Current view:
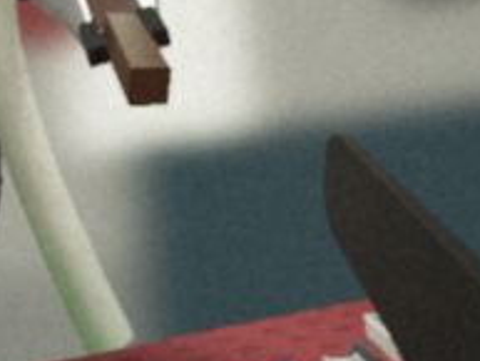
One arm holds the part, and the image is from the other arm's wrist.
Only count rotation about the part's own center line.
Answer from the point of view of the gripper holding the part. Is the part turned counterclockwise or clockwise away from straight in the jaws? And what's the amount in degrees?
17° counterclockwise
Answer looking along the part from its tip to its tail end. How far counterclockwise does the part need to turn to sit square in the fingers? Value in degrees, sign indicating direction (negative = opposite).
+17
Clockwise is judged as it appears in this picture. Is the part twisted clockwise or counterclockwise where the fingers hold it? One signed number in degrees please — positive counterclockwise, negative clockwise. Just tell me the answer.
-17
